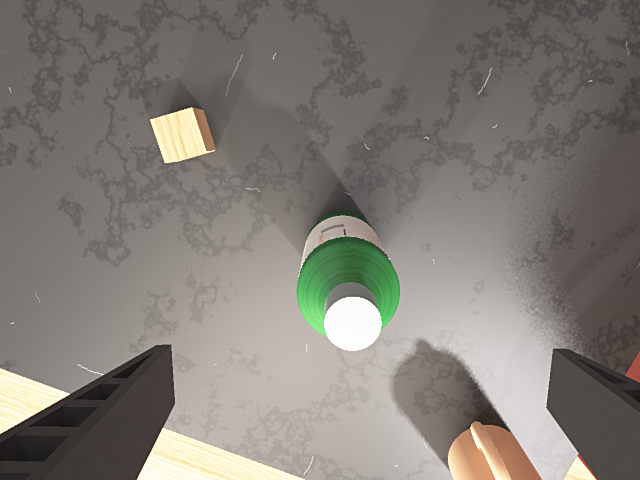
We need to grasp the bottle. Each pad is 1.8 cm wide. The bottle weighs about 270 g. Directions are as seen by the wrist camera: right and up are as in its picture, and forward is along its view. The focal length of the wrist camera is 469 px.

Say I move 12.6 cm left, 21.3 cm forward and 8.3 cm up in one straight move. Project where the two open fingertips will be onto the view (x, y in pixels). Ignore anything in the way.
(92, 178) and (234, 179)

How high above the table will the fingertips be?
3.5 cm

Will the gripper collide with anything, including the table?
No
